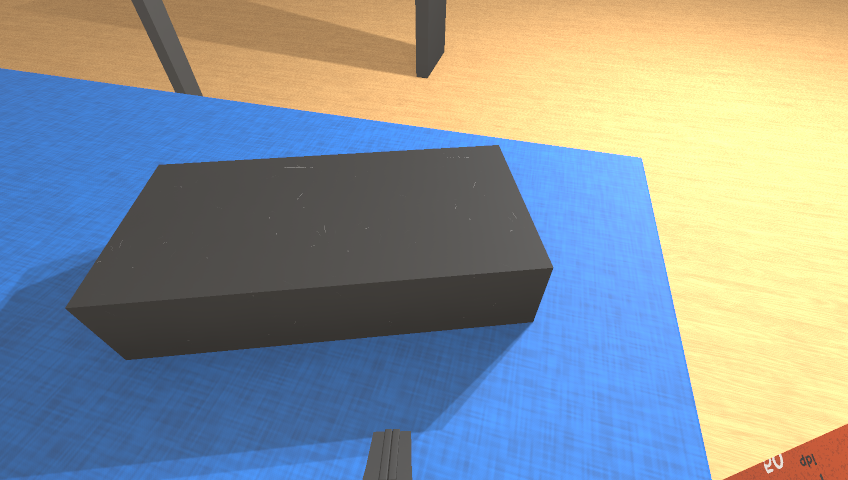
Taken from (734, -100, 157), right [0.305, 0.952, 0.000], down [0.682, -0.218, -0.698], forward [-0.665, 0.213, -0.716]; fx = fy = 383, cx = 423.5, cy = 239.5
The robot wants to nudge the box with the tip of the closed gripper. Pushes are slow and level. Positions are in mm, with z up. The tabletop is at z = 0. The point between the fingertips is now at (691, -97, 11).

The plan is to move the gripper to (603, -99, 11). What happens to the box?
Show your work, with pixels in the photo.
The push goes from (393, 445) to (345, 263).
In the photo, it goes mostly up.
The center of mass is at (335, 239). Projected to the push's height, it's at (338, 250).
The push's line passes through the center of mass.
Pushing up, through the center of mass, slides it with almost no turn.
Answer: It slides along with almost no turn.

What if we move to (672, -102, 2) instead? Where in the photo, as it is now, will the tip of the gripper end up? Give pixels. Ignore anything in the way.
(369, 405)

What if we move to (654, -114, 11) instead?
(329, 363)
